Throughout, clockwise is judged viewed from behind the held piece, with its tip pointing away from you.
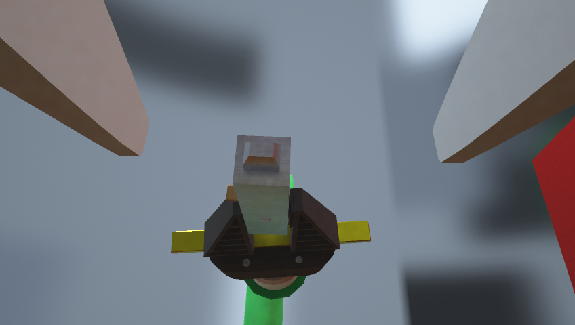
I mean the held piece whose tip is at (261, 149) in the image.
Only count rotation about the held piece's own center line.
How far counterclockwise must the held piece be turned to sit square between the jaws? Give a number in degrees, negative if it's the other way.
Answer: -6
